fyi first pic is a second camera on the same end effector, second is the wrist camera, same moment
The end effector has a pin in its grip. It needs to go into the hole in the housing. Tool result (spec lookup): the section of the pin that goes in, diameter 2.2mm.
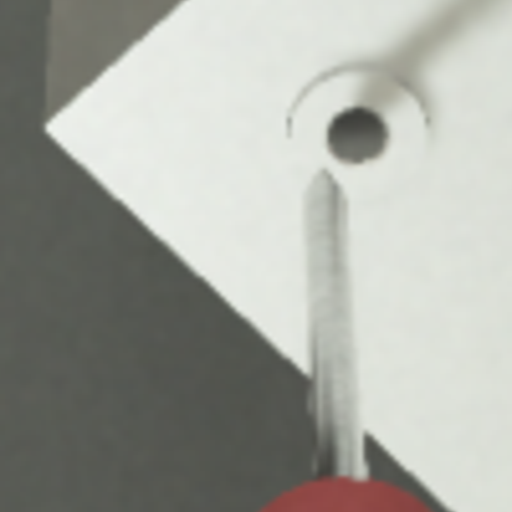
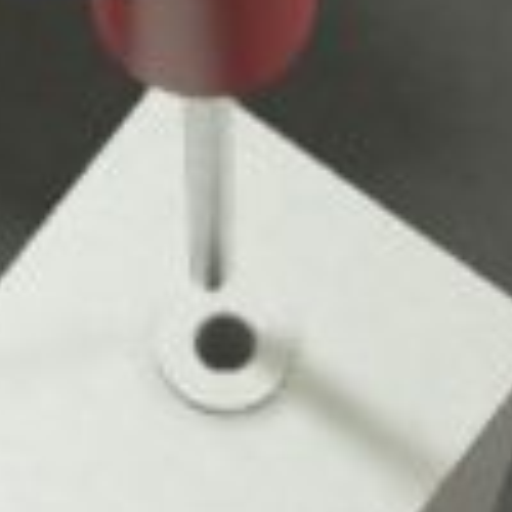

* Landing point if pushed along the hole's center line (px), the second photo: (210, 308)
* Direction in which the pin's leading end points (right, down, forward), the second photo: [0.01, 0.22, 0.98]
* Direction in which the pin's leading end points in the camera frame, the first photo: [-0.01, -0.36, 0.93]
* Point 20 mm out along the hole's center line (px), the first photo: (380, 324)
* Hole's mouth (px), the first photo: (358, 137)
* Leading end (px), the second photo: (211, 290)
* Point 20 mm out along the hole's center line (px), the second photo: (239, 202)
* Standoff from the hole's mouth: 0.003 m

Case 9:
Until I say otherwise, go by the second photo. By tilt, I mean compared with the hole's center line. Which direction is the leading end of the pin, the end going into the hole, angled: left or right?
right

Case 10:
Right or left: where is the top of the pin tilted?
left
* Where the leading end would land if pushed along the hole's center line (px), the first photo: (320, 145)
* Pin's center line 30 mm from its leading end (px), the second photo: (205, 50)
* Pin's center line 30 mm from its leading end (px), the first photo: (340, 498)

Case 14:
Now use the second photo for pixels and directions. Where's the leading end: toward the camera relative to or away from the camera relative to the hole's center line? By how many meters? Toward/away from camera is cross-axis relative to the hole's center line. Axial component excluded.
Away, 0.002 m
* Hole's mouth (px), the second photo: (225, 342)
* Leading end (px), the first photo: (322, 169)
